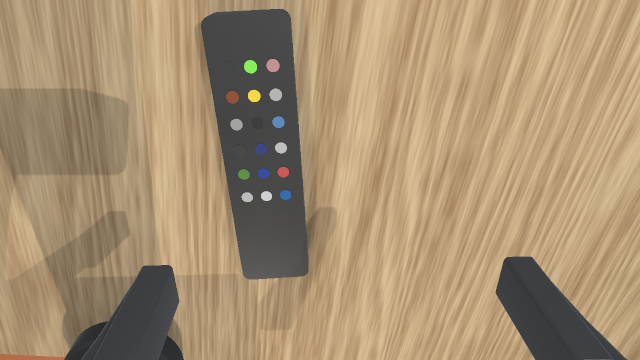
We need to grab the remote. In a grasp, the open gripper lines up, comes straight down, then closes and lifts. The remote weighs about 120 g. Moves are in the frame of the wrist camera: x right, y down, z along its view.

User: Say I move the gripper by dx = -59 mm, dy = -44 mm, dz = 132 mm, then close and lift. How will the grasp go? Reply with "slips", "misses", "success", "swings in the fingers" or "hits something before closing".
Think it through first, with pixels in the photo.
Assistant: Open fingertips: [155, 158] and [311, 155]
Their height above the table: 10 mm
Way in: clear.
The fingers overlap it by 8 mm from their tips.
Width at the pads: 45 mm
Once gripped, the pads press on it head-on.
Weight: about 120 g
Center of mass: [264, 160], 4 mm horizontally from the middle of where it's gripped
The pads can hold that.
Answer: success
